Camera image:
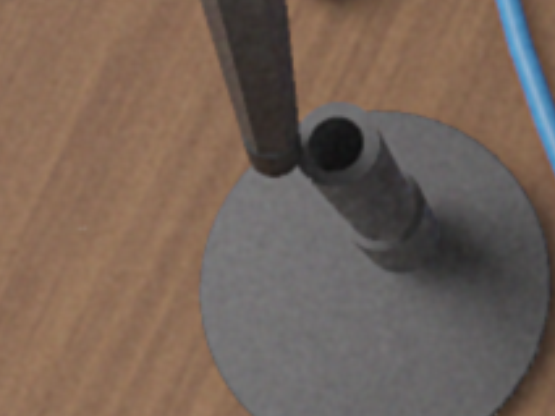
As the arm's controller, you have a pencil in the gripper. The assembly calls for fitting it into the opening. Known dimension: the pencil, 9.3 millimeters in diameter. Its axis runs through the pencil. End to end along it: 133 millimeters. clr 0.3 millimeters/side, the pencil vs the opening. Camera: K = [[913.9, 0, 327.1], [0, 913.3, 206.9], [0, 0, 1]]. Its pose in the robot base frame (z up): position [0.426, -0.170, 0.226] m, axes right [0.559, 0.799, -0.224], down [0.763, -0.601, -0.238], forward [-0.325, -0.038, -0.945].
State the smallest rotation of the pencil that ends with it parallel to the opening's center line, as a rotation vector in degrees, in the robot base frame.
[10, -8, 0]
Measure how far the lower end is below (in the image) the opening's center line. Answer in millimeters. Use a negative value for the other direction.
1.8
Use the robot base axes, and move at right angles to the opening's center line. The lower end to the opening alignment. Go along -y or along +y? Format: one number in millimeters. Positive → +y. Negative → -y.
9.2
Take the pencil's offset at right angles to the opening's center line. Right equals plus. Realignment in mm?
10.0 mm
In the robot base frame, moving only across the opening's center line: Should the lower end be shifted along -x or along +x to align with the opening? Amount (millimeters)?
4.2 mm +x
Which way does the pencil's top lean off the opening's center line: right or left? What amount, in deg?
13° right
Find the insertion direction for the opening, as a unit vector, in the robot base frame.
[0.00, 0.00, -1.00]
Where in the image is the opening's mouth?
[335, 143]
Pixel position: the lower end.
[274, 153]
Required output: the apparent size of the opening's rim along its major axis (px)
58
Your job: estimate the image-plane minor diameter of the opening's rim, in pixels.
54
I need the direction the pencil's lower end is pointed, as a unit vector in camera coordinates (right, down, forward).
[0.00, 0.23, 0.97]
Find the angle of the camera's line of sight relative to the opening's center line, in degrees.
22
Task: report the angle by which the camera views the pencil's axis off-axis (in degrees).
17
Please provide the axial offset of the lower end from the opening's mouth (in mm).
2.9
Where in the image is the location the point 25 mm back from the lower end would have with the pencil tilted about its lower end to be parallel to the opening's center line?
[226, 102]
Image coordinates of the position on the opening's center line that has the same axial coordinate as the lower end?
[332, 138]
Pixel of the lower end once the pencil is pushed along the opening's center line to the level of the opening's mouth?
[279, 157]
